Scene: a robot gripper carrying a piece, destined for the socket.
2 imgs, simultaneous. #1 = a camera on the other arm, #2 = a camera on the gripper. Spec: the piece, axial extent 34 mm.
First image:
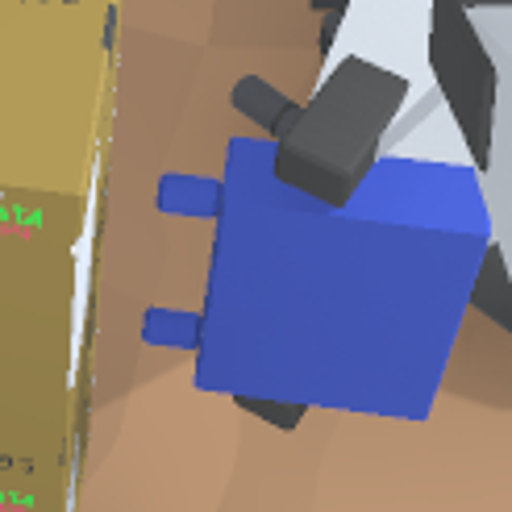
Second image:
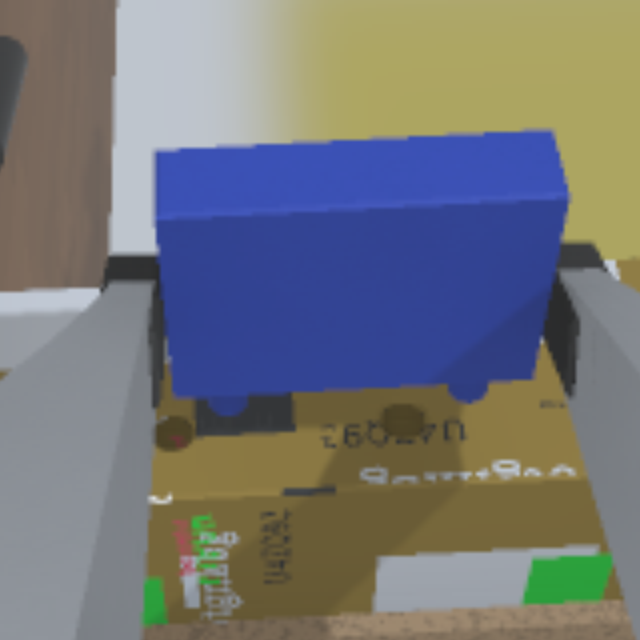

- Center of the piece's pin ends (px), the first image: x=150, y=261
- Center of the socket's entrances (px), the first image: x=95, y=292
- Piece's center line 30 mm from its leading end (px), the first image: x=422, y=297
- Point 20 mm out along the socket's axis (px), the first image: x=271, y=316
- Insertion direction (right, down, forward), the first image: [-0.99, -0.13, 0.10]
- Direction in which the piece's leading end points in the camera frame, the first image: [-0.99, -0.13, 0.10]
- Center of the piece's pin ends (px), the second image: x=347, y=396
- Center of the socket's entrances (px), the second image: x=287, y=424
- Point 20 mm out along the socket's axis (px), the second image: x=286, y=308
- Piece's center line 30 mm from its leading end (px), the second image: x=356, y=200
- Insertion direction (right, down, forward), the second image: [0.03, 0.61, 0.79]
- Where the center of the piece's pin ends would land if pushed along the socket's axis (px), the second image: x=346, y=427
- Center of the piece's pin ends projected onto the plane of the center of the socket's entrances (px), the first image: x=98, y=254
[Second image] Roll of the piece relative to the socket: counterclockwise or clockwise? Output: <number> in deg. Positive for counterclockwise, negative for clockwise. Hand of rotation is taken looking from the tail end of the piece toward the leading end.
0
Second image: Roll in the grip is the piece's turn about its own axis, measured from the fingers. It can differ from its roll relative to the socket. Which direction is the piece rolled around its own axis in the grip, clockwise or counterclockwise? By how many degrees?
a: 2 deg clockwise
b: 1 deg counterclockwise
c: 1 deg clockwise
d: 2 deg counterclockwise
d
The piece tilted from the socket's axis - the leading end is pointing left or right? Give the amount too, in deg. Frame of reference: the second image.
0 deg
